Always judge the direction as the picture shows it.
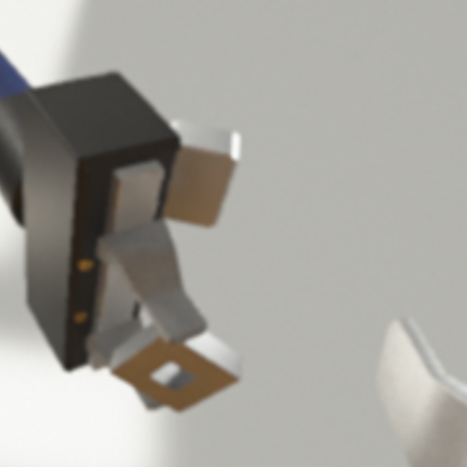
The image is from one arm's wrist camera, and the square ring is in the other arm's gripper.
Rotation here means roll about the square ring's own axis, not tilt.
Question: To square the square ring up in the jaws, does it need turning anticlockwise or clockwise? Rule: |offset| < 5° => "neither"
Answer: Anticlockwise
